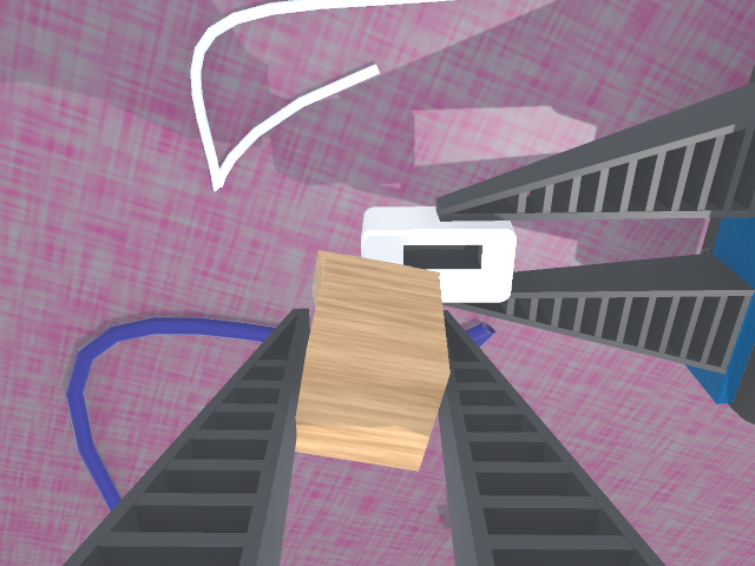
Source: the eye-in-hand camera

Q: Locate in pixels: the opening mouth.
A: [442, 257]
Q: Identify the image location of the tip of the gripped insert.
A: [376, 267]
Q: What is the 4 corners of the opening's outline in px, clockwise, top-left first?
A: [403, 245], [482, 244], [481, 269], [403, 269]
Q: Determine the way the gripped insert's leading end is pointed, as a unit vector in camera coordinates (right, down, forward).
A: [0.03, -0.51, 0.86]
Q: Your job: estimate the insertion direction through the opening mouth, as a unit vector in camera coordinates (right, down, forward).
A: [0.03, -0.51, 0.86]
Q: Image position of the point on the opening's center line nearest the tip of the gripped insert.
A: [443, 265]
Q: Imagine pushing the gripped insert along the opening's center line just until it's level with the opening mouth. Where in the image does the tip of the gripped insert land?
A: [377, 259]
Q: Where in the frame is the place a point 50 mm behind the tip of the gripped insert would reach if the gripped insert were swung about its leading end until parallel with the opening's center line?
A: [367, 398]
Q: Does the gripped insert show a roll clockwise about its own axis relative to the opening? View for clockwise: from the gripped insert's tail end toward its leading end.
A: yes
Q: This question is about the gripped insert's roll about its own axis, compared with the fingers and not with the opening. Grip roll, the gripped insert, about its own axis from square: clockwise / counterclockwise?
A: clockwise
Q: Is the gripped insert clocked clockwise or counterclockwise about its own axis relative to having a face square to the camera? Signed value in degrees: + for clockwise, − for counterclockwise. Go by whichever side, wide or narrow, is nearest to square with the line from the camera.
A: 7
